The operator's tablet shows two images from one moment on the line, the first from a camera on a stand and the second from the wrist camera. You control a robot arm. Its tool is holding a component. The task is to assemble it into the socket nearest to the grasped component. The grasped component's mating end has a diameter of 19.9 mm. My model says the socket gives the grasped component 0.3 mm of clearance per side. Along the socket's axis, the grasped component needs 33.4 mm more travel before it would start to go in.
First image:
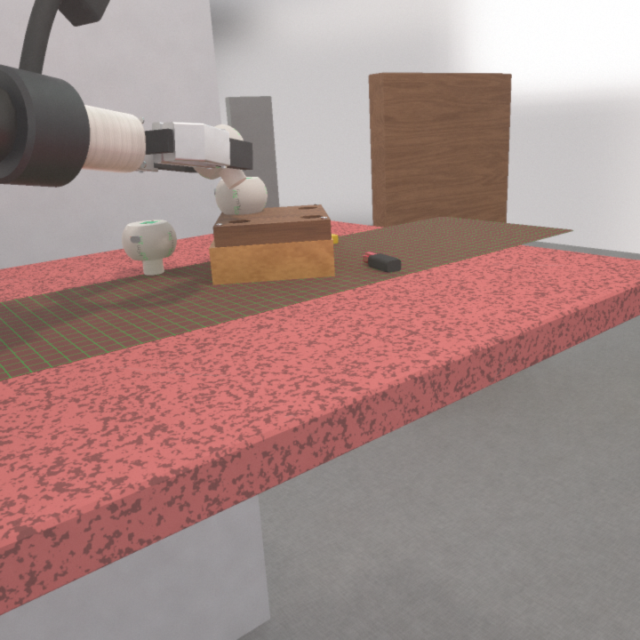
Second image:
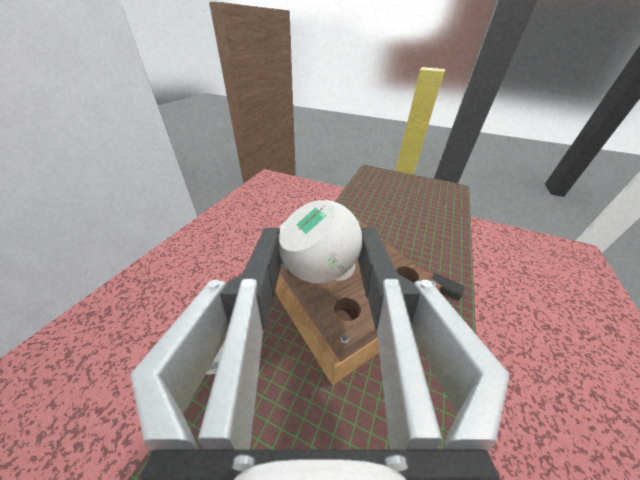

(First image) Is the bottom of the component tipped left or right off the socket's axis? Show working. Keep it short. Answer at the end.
Bottom at (237,183)
10 mm back along its center line: (231,174)
If it were straight, that would be at (236,172)
The difference has a component of 5.1 px left
At about 1.09 px/mm, that's 5.1 / 1.09 = 4.7 mm
Its rear end leans asin(4.7 / 10) = 28° that way, so its bottom points right
=> Right
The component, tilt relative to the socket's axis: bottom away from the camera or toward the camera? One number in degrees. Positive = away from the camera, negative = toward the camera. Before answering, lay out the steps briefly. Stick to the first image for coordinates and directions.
If it were straight, the component would be seen about 85° from end-on
It's seen about 99° from end-on
Its rear end leans 99 - 85 = 14° away from the camera, so its bottom points toward the camera
=> -14
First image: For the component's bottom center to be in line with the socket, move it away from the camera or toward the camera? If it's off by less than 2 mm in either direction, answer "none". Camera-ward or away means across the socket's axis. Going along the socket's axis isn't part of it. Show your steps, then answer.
The first image: bottom at (237,183), socket at (239,221)
The second image: bottom at (342,269), socket at (347,308)
Let g be the gap along the axis, d the offset away from the first image's camera, and s the offset to the right in the first image
s ≈ 1.6 mm
In the first image it looks 34.8 mm out along the axis: 0.99 g + 0.14 d = 34.8
In the second image it looks -8.0 mm across the axis (right is positive): -0.76 d + 0.65 s = -8.0
Solving: g = 33.5 mm, d = 11.9 mm
=> Toward
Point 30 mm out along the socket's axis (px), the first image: (236,188)
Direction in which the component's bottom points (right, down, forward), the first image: [0.54, 0.84, 0.09]
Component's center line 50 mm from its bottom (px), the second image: (306,224)
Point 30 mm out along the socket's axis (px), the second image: (351,283)
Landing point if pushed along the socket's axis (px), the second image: (339,297)
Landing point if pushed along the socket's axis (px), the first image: (241,219)
